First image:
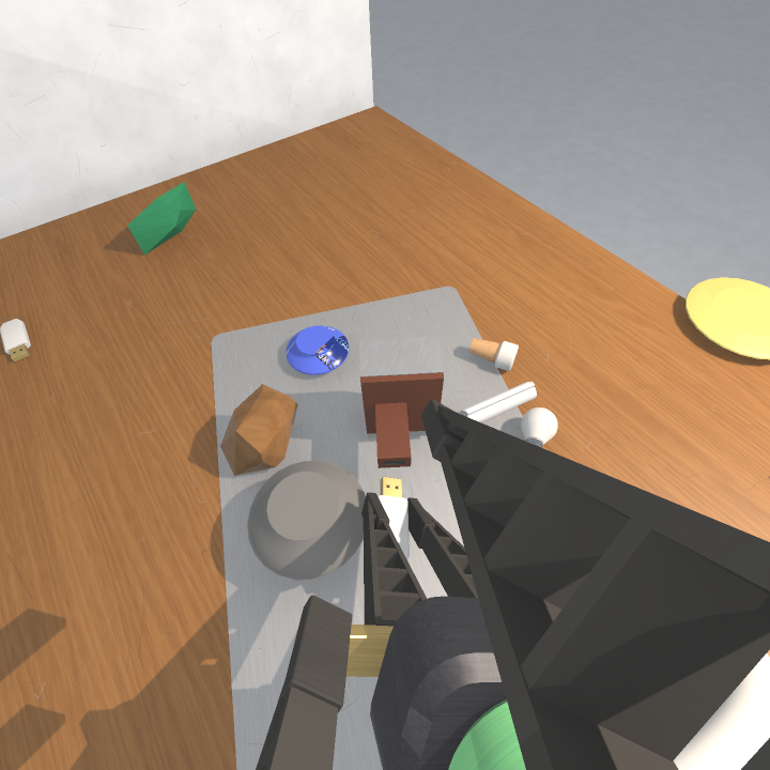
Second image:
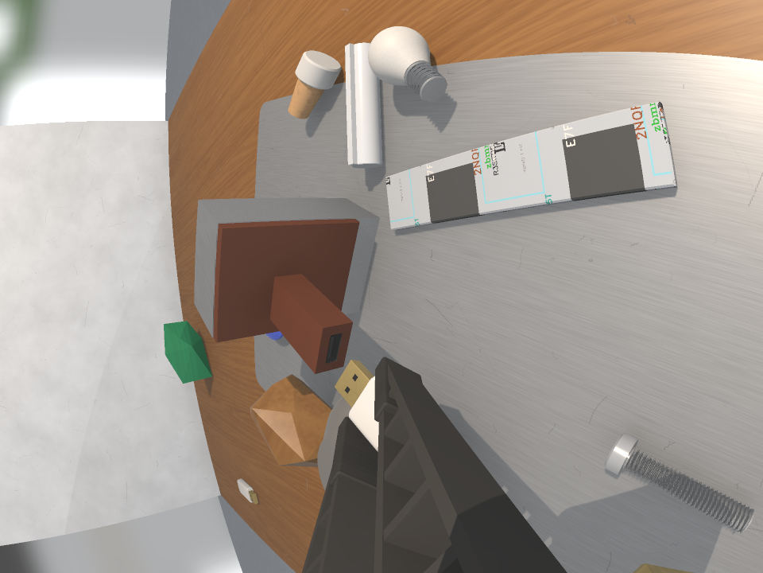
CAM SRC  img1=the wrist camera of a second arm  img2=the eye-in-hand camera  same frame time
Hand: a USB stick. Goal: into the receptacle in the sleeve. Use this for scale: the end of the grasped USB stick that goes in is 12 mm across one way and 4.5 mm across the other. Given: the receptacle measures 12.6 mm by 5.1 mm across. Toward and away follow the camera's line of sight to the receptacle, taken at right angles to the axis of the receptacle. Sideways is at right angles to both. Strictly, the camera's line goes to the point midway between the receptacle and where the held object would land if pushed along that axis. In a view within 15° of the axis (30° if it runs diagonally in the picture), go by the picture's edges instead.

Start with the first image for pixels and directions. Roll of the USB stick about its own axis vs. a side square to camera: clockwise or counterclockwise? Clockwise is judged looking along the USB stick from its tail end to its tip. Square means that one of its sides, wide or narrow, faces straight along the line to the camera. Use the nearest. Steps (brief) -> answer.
Across its tip, its midline runs from (381, 477) to (400, 480)
Square to the camera, that would run from (380, 479) to (401, 479)
So it's rolled about 21° clockwise
Answer: clockwise
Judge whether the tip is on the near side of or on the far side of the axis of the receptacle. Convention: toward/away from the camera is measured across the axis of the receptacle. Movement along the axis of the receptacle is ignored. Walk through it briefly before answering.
The first image: tip at (391, 479), receptacle at (394, 462)
The second image: tip at (346, 373), receptacle at (333, 348)
Let g be the gap along the axis, d the offset away from the first image's camera, and s the offset to the right in the first image
s ≈ -2.5 mm
In the first image it looks 9.5 mm out along the axis: 0.9 g + 0.44 d = 9.5
In the second image it looks -2.7 mm across the axis (right is positive): 0.75 d + 0.66 s = -2.7
Solving: g = 11.2 mm, d = -1.4 mm
Answer: near side
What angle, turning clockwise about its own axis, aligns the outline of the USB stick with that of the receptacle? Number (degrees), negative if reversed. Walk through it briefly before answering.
Across its tip, its midline runs from (381, 477) to (400, 480)
Matched to the receptacle, that would run from (380, 479) to (401, 479)
So it's rolled about 21° clockwise
Answer: -21
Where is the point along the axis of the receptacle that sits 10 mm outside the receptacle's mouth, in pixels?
(395, 478)
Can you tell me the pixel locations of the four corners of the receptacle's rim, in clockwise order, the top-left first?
(383, 461), (404, 460), (404, 464), (384, 465)
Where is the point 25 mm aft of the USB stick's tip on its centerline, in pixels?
(391, 521)
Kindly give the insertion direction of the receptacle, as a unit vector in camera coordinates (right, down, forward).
[-0.04, -0.81, 0.59]
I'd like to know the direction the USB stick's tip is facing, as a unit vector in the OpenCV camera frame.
[-0.01, -0.81, 0.59]
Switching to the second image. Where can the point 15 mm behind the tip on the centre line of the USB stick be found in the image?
(371, 402)
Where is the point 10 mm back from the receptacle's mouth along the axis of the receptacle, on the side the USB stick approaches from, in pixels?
(349, 364)
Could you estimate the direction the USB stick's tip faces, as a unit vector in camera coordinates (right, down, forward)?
[-0.59, -0.49, 0.64]
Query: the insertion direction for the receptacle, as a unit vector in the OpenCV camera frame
[-0.60, -0.46, 0.66]
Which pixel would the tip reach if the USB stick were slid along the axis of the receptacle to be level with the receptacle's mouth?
(329, 354)
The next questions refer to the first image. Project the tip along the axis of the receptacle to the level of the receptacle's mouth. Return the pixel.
(390, 461)
